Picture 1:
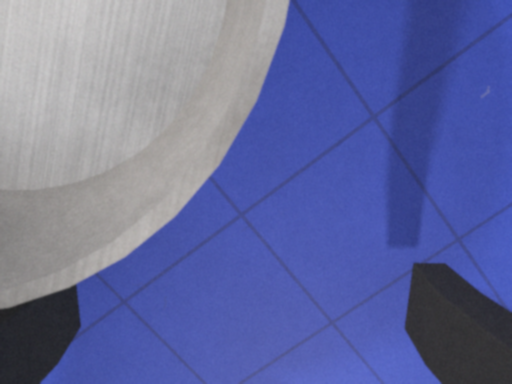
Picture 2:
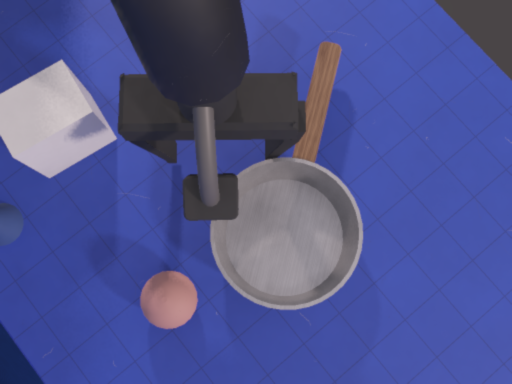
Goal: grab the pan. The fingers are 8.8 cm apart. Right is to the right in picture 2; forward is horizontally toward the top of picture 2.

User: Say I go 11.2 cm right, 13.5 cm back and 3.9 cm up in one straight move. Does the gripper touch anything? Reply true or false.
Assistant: true
